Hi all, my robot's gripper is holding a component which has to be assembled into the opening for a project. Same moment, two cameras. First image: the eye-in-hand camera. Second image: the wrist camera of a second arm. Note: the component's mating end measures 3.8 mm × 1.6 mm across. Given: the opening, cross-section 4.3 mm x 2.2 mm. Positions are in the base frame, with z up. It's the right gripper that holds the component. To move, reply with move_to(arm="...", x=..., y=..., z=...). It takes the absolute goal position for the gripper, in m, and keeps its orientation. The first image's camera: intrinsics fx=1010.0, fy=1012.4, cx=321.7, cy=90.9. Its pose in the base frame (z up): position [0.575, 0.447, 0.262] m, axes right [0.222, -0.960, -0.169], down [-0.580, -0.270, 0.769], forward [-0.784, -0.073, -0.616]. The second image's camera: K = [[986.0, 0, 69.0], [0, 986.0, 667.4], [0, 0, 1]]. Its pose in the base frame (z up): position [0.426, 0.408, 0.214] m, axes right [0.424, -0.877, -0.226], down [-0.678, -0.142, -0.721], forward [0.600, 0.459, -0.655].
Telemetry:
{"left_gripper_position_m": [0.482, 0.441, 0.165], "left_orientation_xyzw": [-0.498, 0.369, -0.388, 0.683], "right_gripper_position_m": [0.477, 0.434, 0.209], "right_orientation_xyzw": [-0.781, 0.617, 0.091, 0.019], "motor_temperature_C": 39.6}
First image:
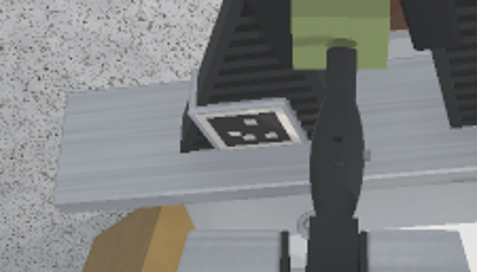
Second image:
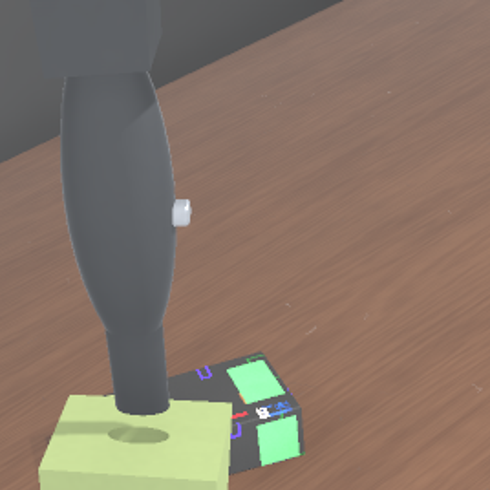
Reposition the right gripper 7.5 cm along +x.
move_to(arm="right", x=0.552, y=0.434, z=0.209)

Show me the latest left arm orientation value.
[-0.498, 0.369, -0.388, 0.683]

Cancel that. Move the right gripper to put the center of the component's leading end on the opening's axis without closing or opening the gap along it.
move_to(arm="right", x=0.476, y=0.434, z=0.209)
